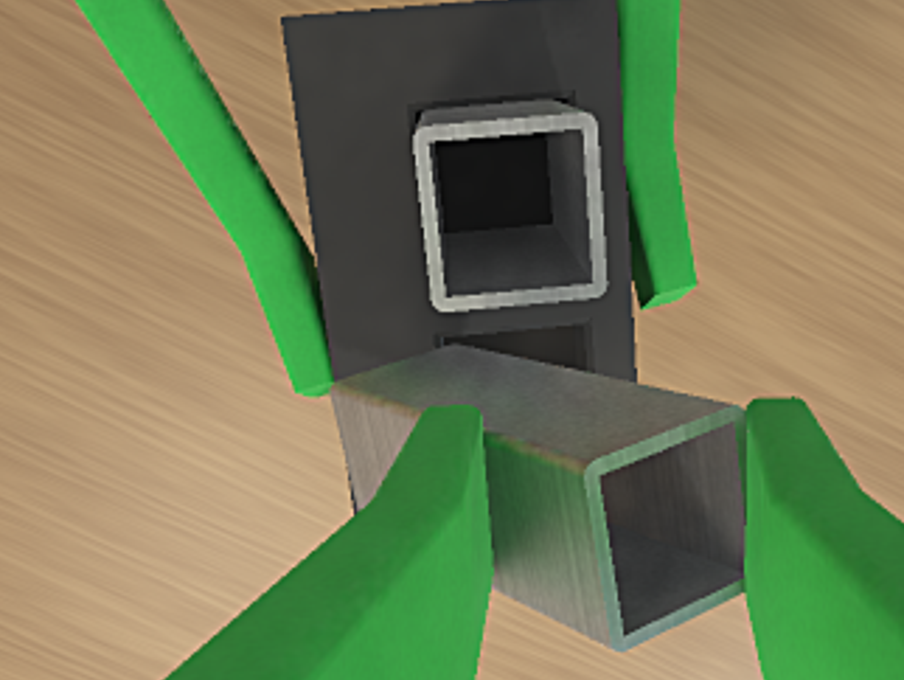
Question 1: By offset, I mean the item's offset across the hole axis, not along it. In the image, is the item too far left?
Yes
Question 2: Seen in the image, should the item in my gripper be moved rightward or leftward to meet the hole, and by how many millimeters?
Rightward, 15.1 mm
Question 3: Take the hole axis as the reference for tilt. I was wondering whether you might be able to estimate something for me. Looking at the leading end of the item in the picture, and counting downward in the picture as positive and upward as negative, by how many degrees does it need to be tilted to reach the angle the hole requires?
-4°
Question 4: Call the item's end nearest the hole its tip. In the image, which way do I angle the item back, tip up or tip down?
Tip up
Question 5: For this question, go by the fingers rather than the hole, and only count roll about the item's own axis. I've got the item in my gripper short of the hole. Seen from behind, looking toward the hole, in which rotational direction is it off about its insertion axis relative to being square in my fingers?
Counter-clockwise
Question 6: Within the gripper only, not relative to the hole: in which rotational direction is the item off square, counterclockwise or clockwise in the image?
Counterclockwise
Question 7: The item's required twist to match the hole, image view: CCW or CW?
CW
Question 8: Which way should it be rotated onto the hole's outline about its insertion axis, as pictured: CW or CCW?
CW
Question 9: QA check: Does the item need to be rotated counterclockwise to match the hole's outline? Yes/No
No
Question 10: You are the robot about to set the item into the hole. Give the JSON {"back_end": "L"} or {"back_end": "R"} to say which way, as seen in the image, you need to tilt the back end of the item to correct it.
{"back_end": "L"}
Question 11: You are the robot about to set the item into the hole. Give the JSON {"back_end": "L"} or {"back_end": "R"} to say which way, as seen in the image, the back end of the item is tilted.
{"back_end": "R"}
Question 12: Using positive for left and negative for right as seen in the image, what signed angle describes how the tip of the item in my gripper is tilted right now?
30°
